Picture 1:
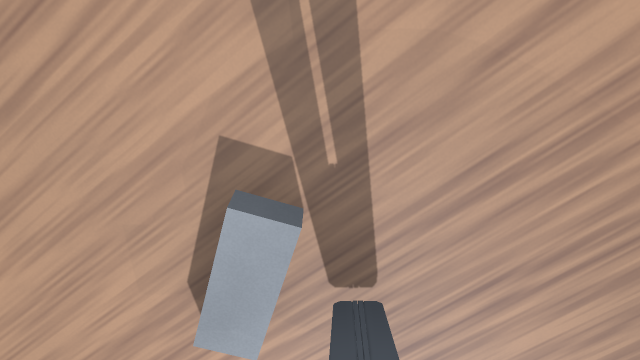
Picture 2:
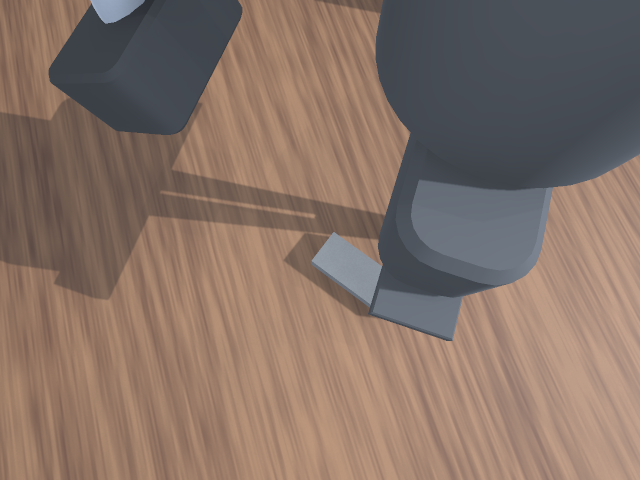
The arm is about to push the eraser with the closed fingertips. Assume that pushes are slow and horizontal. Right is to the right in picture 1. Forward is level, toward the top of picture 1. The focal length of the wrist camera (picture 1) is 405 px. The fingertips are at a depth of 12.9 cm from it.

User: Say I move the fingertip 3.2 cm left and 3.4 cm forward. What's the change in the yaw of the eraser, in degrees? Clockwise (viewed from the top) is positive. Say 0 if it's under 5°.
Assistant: -37

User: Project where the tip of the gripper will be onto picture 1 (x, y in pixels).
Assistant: [248, 211]
